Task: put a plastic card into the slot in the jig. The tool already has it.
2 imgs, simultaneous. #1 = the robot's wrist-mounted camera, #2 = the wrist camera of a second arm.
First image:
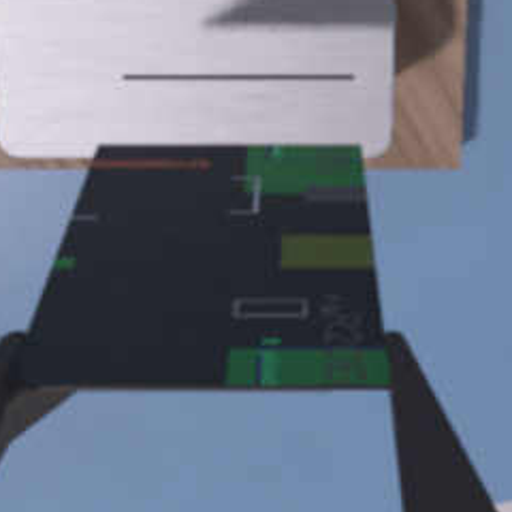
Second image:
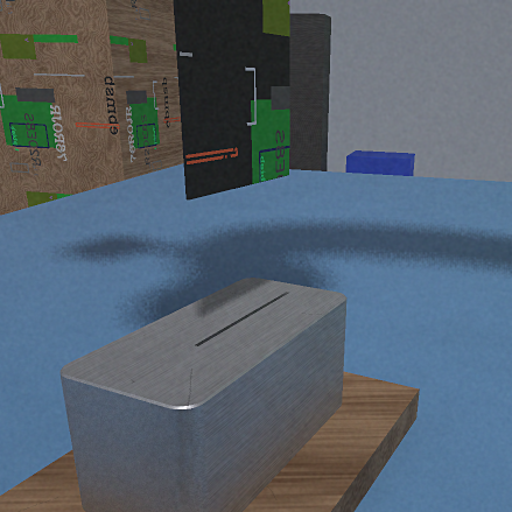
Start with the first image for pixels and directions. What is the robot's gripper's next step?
It's lined up and straight, so guide it straight in.
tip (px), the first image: [229, 145]
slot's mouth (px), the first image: [238, 77]
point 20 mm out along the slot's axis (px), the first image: [234, 108]
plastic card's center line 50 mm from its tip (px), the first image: [214, 264]
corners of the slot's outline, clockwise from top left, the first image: [126, 74], [350, 74], [350, 80], [126, 80]
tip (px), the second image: [244, 186]
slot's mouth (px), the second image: [247, 315]
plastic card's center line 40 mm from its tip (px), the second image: [240, 32]
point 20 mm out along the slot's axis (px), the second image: [246, 254]
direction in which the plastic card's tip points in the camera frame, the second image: [-0.02, 0.91, 0.41]
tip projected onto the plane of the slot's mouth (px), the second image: [247, 315]
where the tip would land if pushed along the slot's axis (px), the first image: [238, 76]
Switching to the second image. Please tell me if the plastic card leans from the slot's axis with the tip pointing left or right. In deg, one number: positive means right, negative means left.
0
